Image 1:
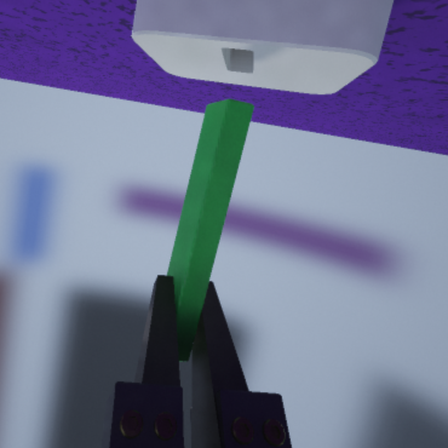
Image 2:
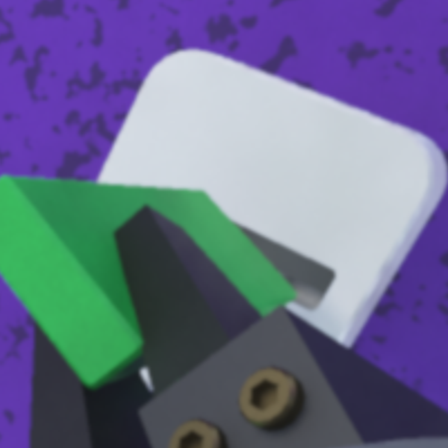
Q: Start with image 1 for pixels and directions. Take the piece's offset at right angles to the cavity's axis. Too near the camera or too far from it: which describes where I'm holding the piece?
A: Too far from it.
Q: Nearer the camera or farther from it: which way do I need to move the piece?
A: Nearer the camera.
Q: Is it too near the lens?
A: No
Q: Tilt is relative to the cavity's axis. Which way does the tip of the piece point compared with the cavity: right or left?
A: Right
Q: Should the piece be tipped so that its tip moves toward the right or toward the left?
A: Its tip should move toward the left.
